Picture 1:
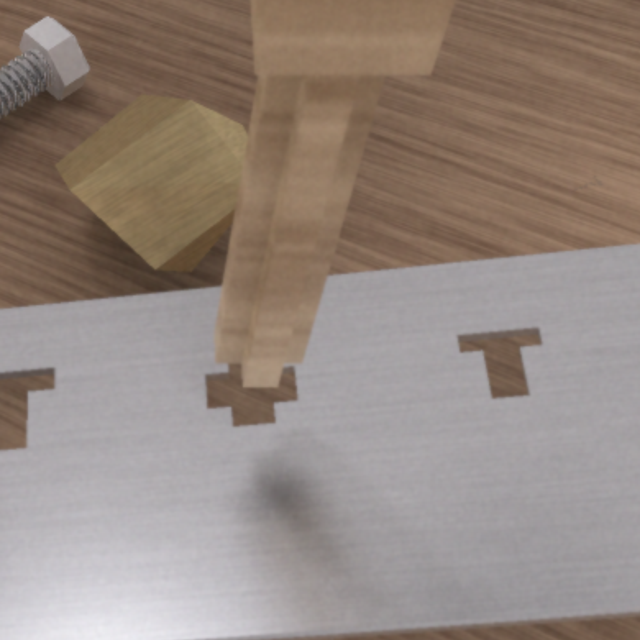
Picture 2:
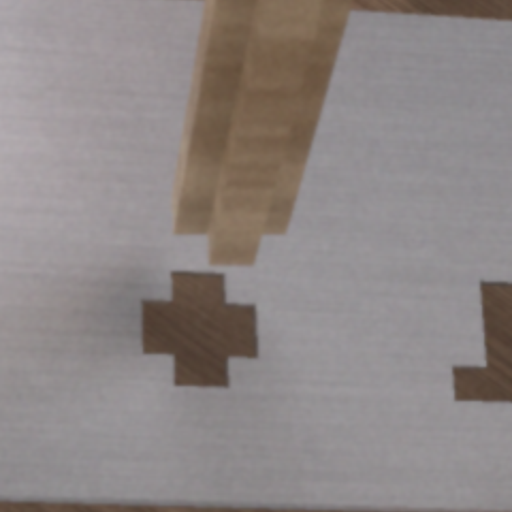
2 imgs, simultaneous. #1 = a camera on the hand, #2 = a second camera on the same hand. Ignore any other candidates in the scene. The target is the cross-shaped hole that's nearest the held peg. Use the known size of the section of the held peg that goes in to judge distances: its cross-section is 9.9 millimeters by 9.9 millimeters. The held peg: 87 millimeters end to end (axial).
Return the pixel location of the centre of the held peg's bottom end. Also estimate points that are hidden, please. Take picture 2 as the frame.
x=227, y=217

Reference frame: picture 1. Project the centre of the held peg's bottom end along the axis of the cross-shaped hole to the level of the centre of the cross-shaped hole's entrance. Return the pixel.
x=266, y=425

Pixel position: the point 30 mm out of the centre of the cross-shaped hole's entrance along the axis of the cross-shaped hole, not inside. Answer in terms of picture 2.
x=296, y=234

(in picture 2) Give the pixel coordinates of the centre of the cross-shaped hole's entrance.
x=199, y=328

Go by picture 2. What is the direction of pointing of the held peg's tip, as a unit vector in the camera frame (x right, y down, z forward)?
[0.00, 0.46, 0.89]

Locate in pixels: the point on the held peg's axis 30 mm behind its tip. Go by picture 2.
x=269, y=35

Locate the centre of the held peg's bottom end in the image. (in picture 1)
x=257, y=350

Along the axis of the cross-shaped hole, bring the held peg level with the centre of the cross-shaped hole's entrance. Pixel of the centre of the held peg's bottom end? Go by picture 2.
x=182, y=268

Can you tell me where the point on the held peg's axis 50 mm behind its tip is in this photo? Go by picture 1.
x=317, y=87

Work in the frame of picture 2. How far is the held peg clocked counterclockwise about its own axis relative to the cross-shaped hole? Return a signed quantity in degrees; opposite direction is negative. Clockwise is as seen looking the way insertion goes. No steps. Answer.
-1

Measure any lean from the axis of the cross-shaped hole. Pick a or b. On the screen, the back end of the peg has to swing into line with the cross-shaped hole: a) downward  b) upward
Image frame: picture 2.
a

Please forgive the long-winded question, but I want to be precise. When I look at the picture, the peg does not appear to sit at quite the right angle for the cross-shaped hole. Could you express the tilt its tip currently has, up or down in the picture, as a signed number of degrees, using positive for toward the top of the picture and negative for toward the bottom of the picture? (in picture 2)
-9°

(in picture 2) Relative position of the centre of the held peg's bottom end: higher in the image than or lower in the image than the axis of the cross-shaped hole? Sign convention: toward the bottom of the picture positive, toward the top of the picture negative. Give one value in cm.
-0.59

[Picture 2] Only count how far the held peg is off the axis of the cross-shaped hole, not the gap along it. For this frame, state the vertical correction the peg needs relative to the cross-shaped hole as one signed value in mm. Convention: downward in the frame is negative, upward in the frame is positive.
-5.9 mm

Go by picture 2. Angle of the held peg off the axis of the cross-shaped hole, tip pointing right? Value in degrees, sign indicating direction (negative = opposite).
9

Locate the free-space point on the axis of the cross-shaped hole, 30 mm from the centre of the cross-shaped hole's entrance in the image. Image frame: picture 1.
x=231, y=232

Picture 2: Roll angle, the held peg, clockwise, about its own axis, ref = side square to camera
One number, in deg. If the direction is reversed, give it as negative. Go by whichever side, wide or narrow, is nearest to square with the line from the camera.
-14

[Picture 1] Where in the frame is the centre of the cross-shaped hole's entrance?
x=251, y=387

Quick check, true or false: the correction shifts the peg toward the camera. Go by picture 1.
False
